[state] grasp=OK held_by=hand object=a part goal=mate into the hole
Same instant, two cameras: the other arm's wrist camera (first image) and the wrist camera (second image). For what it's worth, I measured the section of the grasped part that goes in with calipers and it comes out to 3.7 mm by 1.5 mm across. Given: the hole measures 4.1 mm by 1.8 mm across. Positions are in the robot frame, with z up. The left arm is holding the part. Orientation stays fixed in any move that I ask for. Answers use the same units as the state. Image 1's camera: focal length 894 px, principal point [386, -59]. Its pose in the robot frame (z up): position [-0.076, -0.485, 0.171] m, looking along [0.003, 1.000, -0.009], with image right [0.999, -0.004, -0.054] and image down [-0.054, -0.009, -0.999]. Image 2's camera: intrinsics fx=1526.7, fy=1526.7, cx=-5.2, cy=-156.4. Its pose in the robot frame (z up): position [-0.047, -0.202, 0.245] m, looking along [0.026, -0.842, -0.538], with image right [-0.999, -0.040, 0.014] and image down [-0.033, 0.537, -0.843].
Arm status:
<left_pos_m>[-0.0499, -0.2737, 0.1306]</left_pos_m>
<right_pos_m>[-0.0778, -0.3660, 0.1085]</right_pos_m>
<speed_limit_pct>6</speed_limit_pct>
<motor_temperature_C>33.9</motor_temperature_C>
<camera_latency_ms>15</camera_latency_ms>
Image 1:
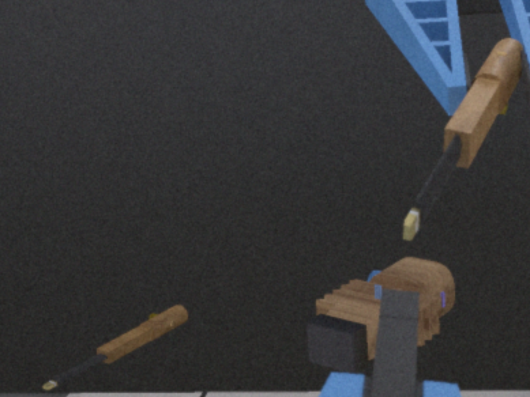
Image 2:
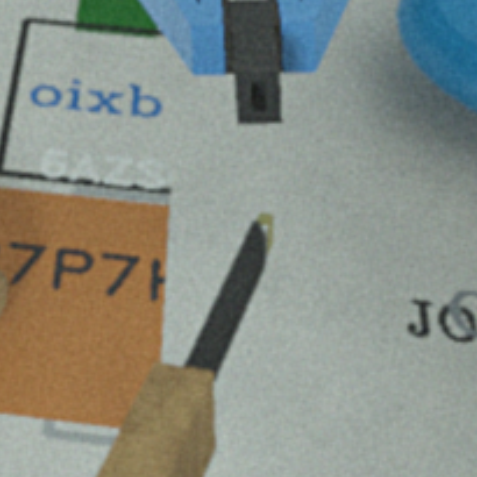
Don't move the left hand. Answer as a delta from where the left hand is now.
[0.0000, 0.0000, 0.0000]

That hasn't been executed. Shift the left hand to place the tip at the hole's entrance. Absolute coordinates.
[-0.0519, -0.2986, 0.1273]
